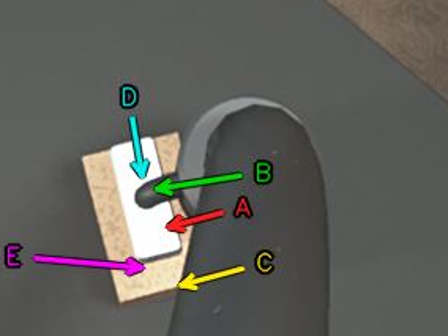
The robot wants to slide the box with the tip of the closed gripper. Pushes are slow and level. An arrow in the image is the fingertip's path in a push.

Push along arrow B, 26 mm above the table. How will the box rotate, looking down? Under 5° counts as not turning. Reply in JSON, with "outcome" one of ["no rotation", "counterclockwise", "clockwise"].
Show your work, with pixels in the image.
The push goes from (240, 175) to (157, 188).
In the image, it goes mostly left.
The center of mass is at (148, 225).
The push's line passes above the center of mass.
Pushing left, above the center of mass, turns it counterclockwise.
Answer: {"outcome": "counterclockwise"}
